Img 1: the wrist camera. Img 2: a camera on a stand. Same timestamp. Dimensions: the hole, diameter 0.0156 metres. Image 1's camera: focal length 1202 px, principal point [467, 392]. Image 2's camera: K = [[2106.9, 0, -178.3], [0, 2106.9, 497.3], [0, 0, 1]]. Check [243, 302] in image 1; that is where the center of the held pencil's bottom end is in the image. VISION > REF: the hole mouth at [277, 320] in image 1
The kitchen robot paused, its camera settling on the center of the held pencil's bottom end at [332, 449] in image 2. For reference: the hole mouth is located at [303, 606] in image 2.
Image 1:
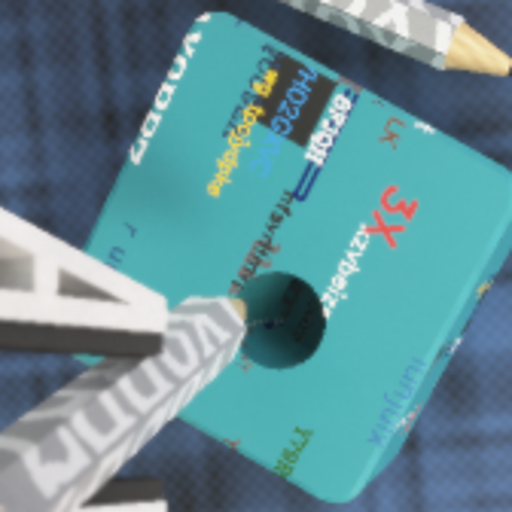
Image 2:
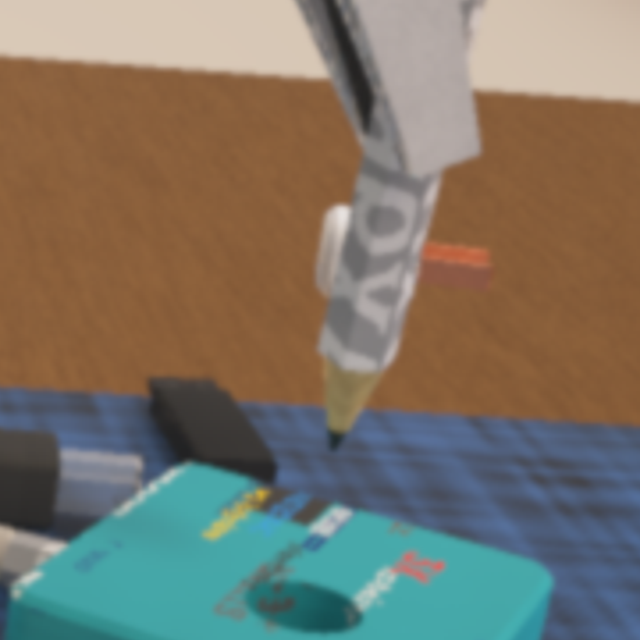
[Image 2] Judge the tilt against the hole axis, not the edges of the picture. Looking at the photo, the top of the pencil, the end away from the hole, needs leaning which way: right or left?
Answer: left
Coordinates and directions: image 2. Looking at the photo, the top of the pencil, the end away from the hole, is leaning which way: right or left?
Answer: right
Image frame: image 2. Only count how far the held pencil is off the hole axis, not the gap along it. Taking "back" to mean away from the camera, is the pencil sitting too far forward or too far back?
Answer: too far back
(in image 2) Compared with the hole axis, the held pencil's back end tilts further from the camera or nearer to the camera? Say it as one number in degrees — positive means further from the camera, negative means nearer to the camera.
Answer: -11
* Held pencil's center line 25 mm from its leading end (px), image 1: [183, 351]
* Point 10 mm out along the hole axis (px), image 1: [259, 325]
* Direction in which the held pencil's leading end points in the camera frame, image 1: [0.11, -0.31, 0.94]
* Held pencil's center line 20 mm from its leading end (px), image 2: [365, 315]
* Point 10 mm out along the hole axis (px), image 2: [316, 537]
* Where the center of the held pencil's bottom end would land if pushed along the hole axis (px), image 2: [305, 593]
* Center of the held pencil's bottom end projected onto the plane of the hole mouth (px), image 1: [282, 294]
